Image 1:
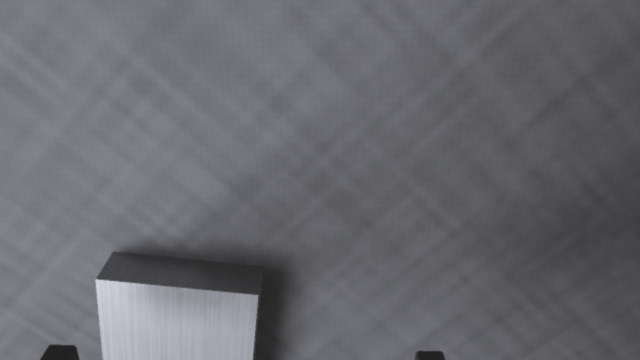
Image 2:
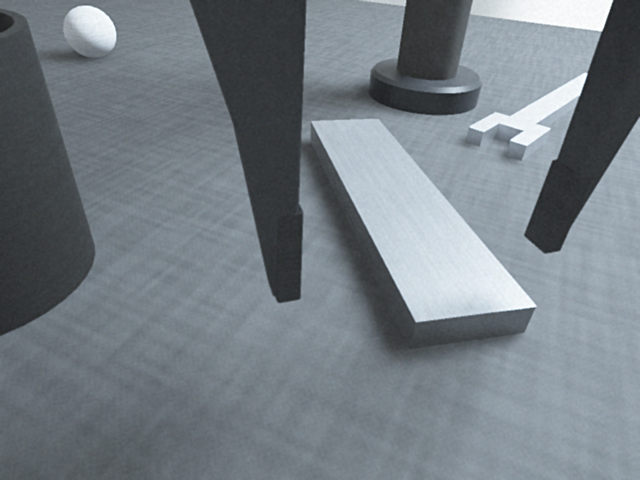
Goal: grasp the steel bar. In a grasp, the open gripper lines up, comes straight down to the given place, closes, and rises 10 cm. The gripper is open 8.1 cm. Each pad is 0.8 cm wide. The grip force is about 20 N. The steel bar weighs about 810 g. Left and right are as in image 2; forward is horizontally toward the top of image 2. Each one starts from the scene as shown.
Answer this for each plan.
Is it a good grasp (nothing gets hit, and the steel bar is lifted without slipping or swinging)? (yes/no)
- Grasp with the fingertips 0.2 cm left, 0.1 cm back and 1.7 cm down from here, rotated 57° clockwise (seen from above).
no
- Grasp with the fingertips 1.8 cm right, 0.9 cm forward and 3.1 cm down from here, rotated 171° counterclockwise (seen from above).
no
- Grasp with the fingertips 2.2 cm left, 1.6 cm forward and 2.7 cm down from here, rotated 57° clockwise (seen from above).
no
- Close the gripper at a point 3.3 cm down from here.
no
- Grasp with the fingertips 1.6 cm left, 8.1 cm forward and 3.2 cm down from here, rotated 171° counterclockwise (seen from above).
no
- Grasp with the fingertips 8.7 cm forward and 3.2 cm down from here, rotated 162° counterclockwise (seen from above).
yes
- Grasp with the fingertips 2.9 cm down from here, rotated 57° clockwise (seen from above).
no
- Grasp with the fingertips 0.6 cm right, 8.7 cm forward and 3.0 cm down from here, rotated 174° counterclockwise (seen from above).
yes
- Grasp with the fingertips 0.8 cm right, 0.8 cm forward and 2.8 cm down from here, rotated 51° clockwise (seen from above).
no
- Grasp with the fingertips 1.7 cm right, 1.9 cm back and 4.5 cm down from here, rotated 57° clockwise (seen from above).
no
